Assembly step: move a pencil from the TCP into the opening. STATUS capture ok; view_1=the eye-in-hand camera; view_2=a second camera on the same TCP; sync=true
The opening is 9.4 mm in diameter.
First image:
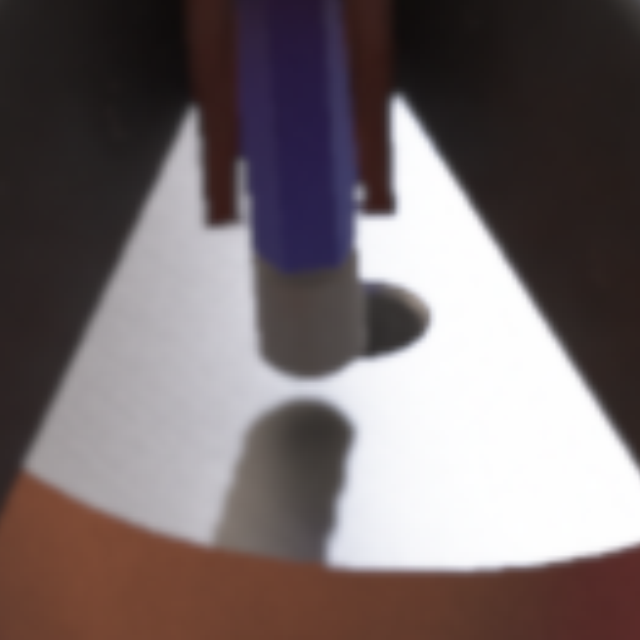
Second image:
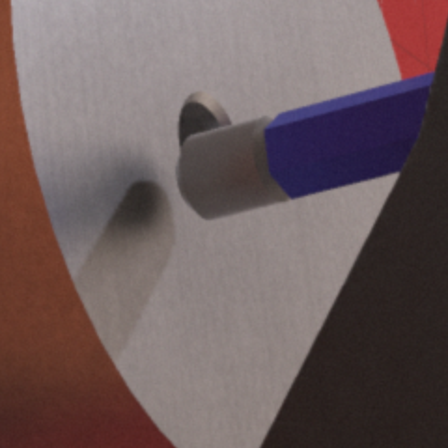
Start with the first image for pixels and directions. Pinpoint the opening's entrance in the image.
(360, 318)
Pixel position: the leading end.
(311, 357)
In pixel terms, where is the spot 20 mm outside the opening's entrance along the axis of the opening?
(347, 75)
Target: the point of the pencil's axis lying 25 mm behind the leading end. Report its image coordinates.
(291, 38)
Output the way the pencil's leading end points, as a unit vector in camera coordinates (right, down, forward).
[0.07, 0.93, 0.36]
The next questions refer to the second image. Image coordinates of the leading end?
(193, 180)
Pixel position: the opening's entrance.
(210, 148)
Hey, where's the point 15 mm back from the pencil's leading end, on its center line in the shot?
(345, 140)
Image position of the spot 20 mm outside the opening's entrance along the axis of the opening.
(404, 97)
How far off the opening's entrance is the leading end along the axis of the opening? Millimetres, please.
2.4 mm
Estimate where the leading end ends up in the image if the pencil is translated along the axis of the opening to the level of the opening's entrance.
(170, 186)
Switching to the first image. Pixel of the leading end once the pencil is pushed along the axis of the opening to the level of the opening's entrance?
(313, 386)
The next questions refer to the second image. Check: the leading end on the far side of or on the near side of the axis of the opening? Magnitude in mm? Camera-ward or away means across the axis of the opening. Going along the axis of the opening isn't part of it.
near side, 8.6 mm
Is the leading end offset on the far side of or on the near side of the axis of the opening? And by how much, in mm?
near side, 8.6 mm
